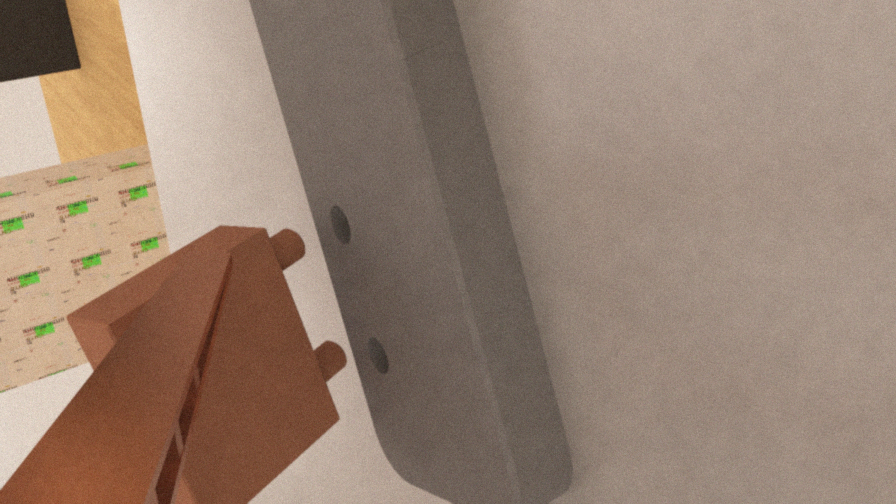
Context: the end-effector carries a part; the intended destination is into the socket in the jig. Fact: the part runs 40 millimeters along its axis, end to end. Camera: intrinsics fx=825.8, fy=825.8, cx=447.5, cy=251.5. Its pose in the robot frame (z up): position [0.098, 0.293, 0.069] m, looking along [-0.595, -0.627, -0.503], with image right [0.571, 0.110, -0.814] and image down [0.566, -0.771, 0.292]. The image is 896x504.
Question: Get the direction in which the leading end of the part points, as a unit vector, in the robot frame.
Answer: [-0.33, 0.01, -0.94]
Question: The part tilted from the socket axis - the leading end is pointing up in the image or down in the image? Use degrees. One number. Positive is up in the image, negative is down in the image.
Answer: 14
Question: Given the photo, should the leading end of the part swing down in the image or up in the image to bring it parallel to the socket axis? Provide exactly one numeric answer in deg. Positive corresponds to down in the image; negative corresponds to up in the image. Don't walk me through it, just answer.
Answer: 14
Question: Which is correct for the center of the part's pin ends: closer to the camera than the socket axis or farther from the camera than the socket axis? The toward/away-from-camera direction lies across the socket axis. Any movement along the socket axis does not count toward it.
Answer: farther
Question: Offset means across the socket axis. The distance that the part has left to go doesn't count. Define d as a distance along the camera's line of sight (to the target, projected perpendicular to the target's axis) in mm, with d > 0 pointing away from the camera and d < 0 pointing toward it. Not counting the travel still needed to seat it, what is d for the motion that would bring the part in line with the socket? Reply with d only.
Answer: -14
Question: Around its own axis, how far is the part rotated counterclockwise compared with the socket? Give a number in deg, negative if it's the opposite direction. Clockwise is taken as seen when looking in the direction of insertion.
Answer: -11
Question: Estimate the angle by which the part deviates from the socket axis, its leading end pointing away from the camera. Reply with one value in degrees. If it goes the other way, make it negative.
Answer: 13
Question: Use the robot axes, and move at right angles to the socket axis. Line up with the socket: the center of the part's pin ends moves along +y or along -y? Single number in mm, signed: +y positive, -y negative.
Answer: 9
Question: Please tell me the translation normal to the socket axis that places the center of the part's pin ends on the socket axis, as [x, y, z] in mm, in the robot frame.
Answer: [10.3, 9.0, 0.0]
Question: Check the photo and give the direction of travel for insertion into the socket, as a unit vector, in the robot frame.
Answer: [0.00, 0.00, -1.00]
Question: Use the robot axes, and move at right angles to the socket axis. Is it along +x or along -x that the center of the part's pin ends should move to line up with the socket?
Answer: +x
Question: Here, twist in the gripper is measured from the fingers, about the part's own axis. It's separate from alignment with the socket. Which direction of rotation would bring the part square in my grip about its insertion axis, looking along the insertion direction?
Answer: Clockwise
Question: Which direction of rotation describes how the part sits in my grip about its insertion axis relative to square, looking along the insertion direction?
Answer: Counterclockwise
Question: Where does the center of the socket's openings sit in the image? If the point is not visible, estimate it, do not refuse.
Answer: (359, 291)
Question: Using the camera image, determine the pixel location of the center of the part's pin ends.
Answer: (316, 299)
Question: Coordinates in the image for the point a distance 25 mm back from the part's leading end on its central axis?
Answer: (214, 374)
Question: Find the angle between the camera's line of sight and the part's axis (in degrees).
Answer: 57 deg
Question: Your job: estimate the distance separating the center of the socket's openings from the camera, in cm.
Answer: 14.6 cm
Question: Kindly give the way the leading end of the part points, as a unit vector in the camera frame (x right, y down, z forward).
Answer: [0.58, -0.47, 0.67]
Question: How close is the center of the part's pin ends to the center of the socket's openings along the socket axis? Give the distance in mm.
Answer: 3 mm
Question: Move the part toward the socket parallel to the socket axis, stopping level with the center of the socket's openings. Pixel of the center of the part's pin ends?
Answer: (329, 294)
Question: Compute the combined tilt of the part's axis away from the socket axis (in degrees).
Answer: 19 deg
